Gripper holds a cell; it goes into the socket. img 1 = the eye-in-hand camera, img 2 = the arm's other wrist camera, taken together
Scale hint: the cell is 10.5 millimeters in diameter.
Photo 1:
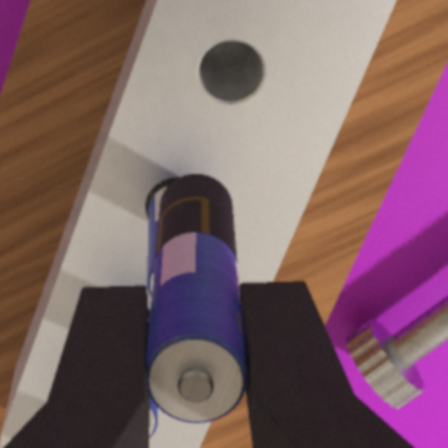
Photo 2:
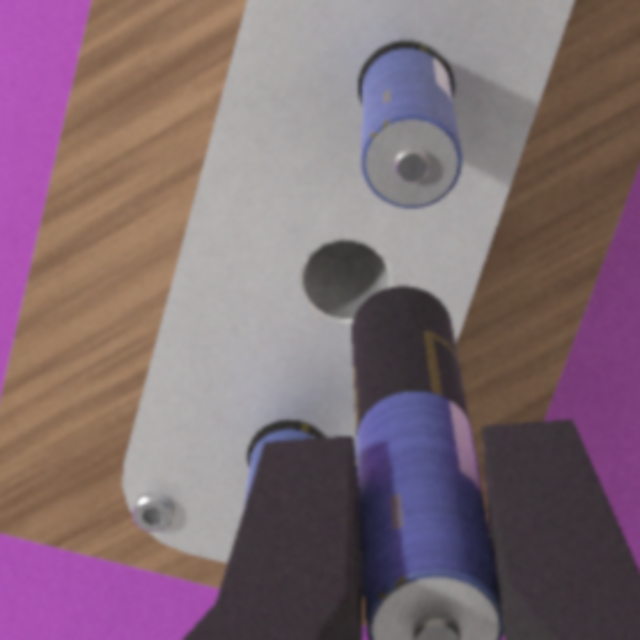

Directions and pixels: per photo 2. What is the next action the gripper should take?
Tilt the cell's back end 2° to the left and 3° nearer to the camera, pivoting on its tip. Move the cell 6.3 mm to the left and 9.6 mm further from the camera. Then guide it straight in.
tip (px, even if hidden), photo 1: [196, 206]
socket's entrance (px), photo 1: [231, 72]
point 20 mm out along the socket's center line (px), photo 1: [240, 117]
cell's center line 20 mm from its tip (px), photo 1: [196, 271]
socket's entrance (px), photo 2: [345, 281]
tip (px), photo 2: [401, 328]
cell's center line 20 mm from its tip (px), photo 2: [414, 442]
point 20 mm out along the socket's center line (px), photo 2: [342, 357]
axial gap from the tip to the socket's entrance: 31.3 mm
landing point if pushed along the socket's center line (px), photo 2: [396, 211]
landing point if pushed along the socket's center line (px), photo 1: [189, 122]
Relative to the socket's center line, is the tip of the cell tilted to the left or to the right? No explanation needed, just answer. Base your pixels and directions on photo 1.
right
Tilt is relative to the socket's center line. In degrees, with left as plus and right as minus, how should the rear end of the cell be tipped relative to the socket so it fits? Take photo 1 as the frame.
-2°
